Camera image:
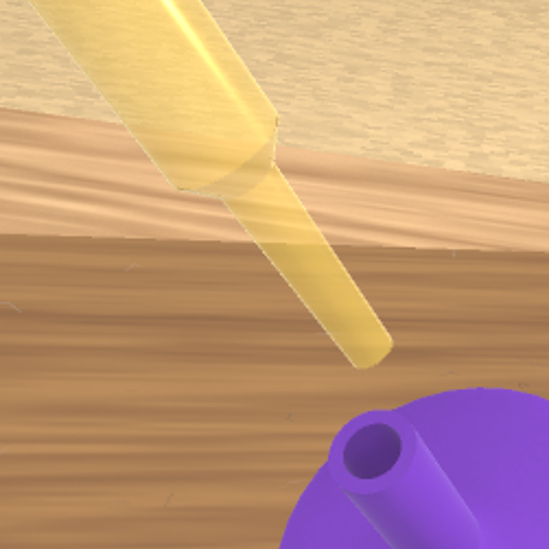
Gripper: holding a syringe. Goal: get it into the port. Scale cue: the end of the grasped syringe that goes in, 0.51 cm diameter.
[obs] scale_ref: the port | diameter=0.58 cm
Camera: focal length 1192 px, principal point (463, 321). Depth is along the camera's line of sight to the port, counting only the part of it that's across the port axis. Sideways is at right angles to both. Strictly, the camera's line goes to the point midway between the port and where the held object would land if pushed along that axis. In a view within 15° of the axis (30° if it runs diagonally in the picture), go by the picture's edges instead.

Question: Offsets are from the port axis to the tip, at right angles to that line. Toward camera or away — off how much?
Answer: 1.5 mm away from the camera.
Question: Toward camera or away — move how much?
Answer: 1.5 mm toward the camera.
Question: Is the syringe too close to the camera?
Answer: No.
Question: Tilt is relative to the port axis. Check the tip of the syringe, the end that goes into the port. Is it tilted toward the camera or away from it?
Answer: Toward the camera
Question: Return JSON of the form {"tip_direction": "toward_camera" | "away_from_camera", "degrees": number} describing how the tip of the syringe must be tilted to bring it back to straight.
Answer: {"tip_direction": "away_from_camera", "degrees": 19}
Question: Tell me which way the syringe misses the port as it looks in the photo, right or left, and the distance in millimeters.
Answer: Right, 5.2 millimeters
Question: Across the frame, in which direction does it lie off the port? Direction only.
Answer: right
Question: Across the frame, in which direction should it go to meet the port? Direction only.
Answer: left
